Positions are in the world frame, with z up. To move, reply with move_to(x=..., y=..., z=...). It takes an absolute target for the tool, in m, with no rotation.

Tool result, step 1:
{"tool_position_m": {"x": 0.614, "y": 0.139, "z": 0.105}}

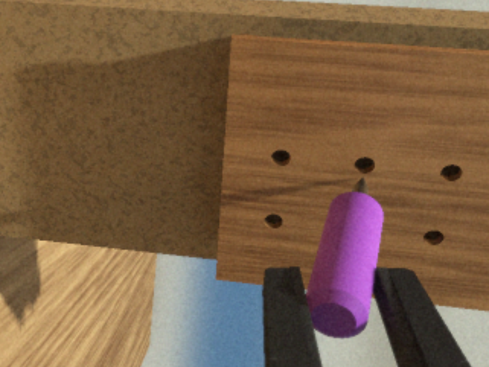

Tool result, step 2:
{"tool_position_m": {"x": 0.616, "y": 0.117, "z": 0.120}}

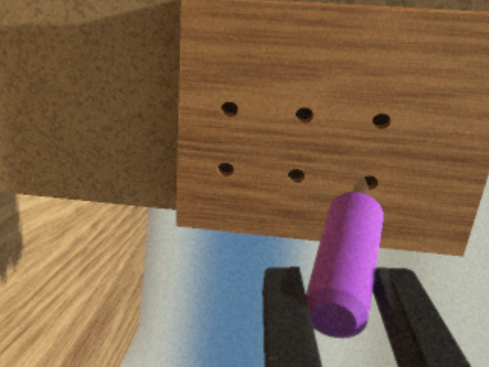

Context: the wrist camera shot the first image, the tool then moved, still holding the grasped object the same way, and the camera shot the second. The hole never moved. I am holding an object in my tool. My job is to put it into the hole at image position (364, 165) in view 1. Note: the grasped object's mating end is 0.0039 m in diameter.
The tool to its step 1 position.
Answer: move_to(x=0.614, y=0.139, z=0.105)
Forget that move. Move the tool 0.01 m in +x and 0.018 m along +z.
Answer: move_to(x=0.626, y=0.117, z=0.138)
